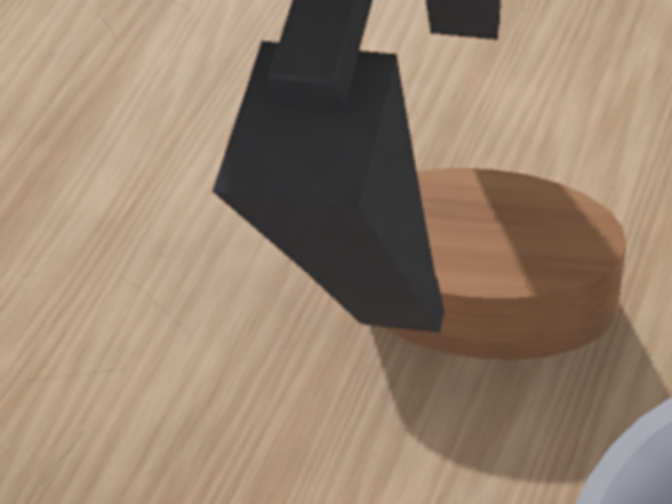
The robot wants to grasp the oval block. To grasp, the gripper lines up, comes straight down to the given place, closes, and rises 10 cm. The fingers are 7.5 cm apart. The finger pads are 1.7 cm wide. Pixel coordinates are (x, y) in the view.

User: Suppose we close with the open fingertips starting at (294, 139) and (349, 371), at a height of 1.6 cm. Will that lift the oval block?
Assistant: No.
